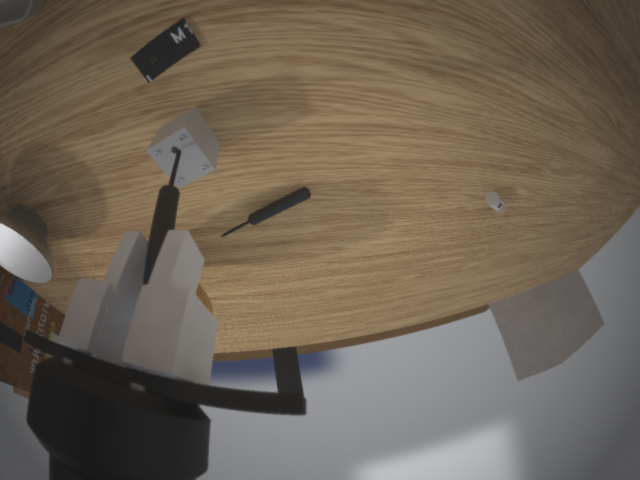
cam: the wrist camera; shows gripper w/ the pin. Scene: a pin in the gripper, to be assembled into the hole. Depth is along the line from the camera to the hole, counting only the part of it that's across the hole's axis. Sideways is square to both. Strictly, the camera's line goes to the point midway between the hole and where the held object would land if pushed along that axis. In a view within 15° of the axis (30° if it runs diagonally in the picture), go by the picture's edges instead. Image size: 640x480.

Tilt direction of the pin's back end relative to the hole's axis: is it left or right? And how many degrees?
4.4° right
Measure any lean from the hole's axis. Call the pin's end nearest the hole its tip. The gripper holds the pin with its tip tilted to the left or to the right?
The tip is tilted to the left.
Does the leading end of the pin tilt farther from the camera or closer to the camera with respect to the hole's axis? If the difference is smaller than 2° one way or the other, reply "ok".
ok
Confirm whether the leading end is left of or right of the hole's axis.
Right
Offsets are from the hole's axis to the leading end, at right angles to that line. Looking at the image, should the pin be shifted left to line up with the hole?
Yes
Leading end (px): [180, 148]
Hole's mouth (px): [174, 150]
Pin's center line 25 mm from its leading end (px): [173, 173]
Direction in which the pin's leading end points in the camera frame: [-0.22, -0.82, 0.53]
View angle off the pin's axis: 35.4°
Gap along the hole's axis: 0.0 cm
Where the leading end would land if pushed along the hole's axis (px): [180, 148]
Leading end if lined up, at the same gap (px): [174, 150]
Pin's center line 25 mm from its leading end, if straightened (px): [170, 172]
